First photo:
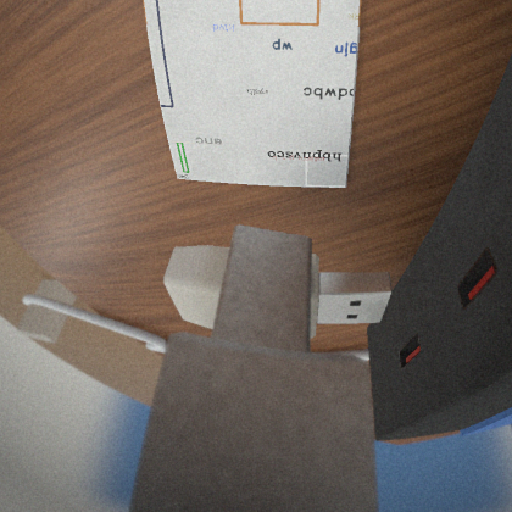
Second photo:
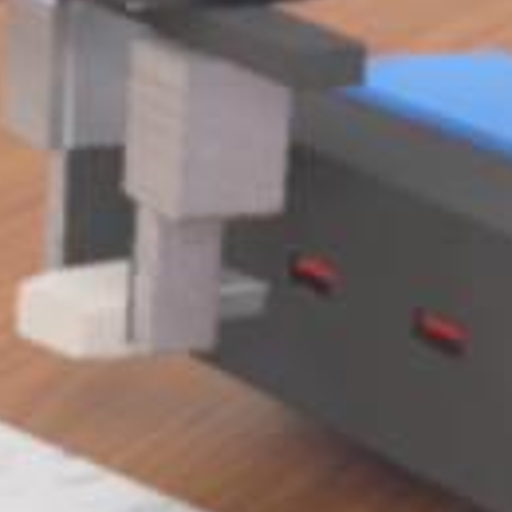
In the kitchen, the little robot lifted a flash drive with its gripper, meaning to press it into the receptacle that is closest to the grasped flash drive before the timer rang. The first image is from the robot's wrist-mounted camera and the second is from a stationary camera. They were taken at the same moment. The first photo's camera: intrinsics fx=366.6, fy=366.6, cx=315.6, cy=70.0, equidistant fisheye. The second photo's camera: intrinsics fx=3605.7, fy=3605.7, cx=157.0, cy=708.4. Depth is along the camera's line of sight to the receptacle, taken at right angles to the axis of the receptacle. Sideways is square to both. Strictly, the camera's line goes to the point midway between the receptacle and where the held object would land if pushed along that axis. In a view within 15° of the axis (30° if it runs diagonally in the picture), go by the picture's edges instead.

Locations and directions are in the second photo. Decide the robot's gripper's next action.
Swing the flash drive's tail end 3° toward the top of the picture and 8° further from the camera, pivoting on its leading end. Move the flash drive 0.0011 m toward the top of the picture and 0.0051 m further from the camera. Then slide it straight in.
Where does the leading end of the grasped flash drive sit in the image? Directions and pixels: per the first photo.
(385, 298)
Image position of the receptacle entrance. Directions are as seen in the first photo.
(475, 280)
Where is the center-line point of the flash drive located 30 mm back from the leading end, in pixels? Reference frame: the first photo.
(215, 291)
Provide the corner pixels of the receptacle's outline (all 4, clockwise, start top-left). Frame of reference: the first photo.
(487, 248), (496, 271), (464, 308), (458, 287)
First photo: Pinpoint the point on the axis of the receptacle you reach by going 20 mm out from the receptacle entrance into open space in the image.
(372, 281)
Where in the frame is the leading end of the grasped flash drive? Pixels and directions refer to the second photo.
(240, 288)
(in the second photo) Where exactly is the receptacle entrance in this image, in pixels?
(309, 274)
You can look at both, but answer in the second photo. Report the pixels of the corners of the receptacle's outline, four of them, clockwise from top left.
(288, 248), (332, 268), (330, 300), (286, 279)
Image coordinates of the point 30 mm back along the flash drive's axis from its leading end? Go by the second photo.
(86, 314)
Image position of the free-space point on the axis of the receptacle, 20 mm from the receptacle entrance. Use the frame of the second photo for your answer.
(201, 285)
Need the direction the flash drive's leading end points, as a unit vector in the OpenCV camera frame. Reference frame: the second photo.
[0.78, -0.20, 0.60]
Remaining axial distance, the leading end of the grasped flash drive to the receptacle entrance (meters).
0.0161 m
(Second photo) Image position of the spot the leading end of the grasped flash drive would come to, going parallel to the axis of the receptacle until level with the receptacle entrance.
(327, 279)
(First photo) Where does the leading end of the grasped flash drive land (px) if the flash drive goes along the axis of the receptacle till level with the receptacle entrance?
(464, 296)
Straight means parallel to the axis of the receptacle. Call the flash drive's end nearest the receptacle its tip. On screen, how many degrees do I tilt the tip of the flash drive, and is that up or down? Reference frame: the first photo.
4°, down
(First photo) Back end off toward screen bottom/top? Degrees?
Toward screen bottom, 4°
